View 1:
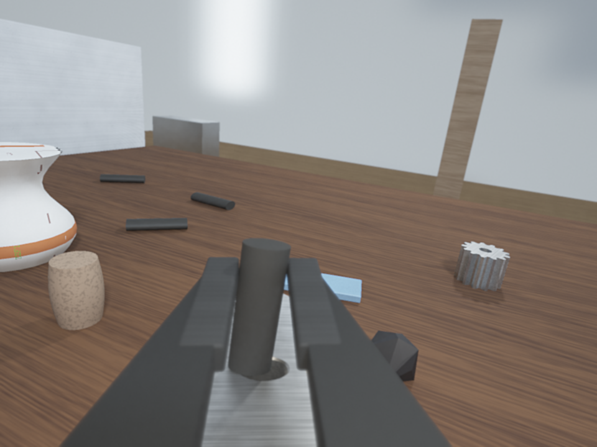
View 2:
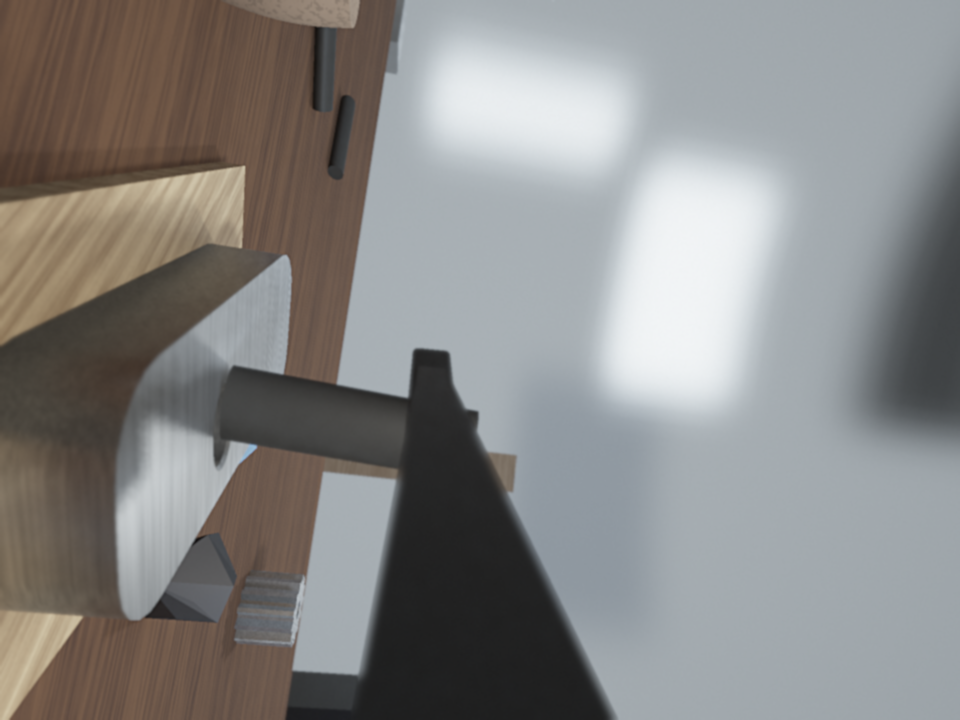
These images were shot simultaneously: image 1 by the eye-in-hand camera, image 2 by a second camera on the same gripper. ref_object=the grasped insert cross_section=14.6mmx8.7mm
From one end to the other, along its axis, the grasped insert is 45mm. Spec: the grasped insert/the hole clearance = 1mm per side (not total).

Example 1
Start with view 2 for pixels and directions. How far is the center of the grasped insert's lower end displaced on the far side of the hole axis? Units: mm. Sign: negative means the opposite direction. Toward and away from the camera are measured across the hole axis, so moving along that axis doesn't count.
-2.3

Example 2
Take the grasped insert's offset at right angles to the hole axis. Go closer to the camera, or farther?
Farther.

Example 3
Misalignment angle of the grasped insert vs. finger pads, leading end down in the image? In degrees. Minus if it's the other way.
-6

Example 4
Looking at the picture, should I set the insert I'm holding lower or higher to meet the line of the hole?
lower

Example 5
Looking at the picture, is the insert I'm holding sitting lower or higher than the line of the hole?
higher

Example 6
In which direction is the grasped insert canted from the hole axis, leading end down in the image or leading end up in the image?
Up

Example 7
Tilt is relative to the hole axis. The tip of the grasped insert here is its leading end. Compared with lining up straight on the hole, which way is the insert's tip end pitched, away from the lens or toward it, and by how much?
Toward the lens, 2°

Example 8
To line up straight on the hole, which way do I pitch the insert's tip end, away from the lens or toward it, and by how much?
Away from the lens, 2°

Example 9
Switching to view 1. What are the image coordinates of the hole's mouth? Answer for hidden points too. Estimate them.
[263, 367]

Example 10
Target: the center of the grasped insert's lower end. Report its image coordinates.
[249, 366]

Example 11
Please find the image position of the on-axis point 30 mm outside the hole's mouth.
[269, 290]

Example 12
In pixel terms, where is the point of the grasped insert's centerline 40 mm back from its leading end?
[264, 259]

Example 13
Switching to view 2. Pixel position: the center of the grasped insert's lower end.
[228, 402]

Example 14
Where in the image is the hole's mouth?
[223, 425]

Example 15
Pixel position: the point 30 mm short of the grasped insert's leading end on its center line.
[391, 431]

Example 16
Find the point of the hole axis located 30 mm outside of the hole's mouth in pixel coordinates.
[387, 444]

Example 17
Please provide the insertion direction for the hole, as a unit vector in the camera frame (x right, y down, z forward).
[-0.98, -0.14, -0.13]

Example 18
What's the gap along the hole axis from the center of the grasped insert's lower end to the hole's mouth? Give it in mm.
0.6 mm

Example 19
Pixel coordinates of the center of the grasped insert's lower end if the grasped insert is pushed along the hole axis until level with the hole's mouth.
[224, 402]

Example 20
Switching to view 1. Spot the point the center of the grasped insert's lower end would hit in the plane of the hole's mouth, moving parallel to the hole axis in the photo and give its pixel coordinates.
[249, 368]
